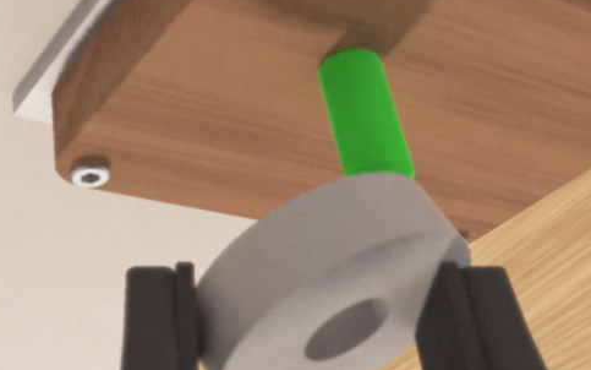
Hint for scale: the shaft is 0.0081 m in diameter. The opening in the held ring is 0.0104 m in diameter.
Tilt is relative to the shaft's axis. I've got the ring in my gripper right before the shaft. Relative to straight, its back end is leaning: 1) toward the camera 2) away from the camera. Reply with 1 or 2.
1
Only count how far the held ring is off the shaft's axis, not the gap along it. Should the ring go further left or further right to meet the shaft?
right
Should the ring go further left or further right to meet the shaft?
right
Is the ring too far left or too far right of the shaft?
left
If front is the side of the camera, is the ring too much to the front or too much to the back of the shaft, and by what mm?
Too much to the front, 6.3 mm.
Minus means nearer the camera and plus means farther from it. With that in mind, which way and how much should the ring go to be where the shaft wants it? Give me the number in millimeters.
+6.3 mm
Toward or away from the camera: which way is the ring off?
Toward the camera
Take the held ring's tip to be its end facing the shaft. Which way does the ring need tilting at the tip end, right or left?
Right
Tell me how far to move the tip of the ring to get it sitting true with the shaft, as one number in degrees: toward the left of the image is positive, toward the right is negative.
-20°
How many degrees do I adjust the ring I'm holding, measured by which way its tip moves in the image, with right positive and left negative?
20°
